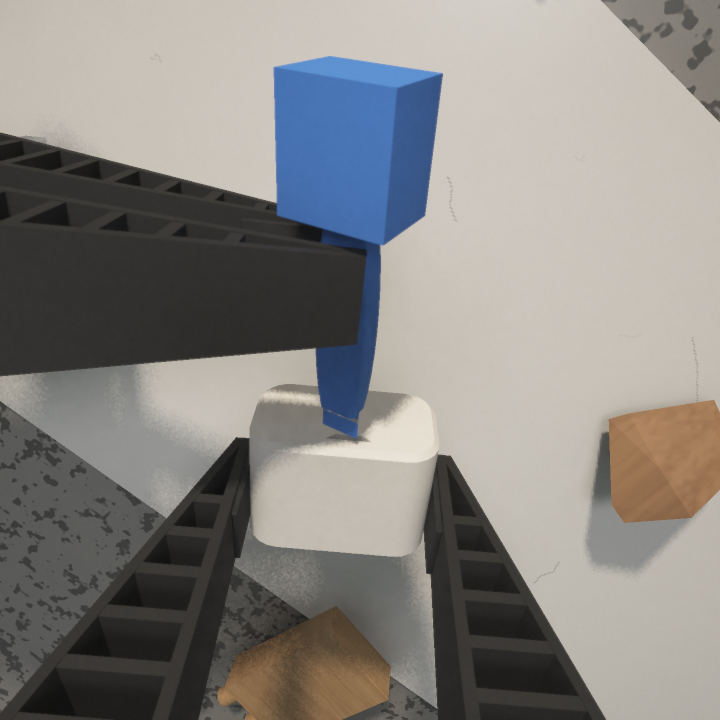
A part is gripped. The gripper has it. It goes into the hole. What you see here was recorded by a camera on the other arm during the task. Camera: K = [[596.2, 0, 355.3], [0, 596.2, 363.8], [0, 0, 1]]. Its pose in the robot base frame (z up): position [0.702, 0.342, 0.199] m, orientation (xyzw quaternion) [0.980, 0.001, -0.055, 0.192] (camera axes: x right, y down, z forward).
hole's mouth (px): [349, 437]
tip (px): [341, 429]
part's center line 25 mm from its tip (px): [346, 327]
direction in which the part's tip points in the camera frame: [-0.05, 0.82, 0.58]
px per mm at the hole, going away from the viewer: 2.9
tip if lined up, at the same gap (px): [349, 428]
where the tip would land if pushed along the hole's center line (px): [340, 439]
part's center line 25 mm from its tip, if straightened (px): [350, 321]
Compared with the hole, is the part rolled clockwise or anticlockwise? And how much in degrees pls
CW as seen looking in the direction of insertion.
28° clockwise
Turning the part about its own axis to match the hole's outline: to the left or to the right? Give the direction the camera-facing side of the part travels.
right
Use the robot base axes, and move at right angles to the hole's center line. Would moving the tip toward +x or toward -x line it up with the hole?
+x
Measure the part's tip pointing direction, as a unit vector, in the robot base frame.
[-0.10, -0.97, -0.22]
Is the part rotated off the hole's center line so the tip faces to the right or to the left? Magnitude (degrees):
1° right
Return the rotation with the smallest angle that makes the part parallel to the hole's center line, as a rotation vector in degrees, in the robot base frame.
[-5, 1, -1]
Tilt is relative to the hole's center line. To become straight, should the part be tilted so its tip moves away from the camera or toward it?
It should be tilted so its tip moves toward the camera.
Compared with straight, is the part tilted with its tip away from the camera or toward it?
It's tilted with its tip away from the camera.
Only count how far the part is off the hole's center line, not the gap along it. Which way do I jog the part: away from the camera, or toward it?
away
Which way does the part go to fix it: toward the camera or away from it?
Away from the camera, 0.9 mm.
